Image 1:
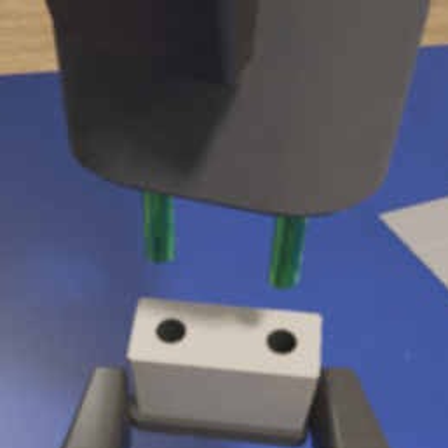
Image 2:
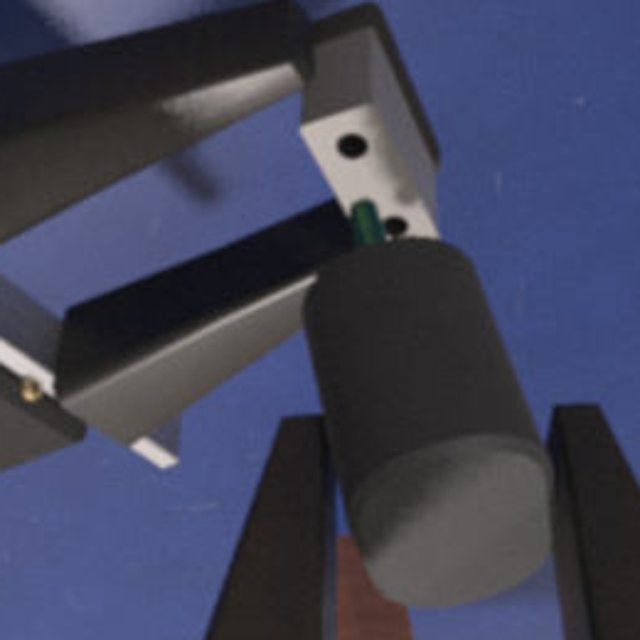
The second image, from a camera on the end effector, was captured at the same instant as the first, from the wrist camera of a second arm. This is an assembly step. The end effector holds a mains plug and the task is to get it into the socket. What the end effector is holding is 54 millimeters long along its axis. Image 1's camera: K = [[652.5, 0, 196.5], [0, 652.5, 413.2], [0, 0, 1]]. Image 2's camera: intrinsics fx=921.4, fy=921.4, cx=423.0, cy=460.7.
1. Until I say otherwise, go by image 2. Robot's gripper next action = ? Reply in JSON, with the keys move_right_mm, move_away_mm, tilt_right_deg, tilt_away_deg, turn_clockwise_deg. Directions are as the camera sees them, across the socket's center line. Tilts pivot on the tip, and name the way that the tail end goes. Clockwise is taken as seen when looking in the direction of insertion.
{"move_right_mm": 0.2, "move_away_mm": 1.6, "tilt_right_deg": -11, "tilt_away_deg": 4, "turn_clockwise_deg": -11}

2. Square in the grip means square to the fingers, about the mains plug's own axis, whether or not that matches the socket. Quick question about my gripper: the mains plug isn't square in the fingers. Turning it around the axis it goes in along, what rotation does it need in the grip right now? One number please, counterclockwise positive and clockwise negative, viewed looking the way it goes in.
-9°
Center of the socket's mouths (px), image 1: [226, 336]
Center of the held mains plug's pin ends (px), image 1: [219, 269]
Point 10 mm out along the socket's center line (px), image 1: [228, 299]
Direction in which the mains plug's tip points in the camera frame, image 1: [-0.02, 0.64, 0.77]
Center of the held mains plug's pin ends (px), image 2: [375, 253]
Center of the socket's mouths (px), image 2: [374, 188]
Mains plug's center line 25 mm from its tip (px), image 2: [410, 369]
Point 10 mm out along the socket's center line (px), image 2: [375, 231]
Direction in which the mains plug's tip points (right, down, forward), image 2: [-0.23, -0.80, 0.56]
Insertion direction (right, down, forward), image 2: [-0.05, -0.86, 0.51]
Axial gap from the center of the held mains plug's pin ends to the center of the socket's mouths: 16 mm
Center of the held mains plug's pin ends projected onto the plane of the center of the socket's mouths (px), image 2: [373, 181]
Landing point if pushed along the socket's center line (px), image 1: [217, 333]

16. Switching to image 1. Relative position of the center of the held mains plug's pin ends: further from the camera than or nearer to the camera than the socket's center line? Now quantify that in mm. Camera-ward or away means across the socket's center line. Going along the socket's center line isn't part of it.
1 mm further
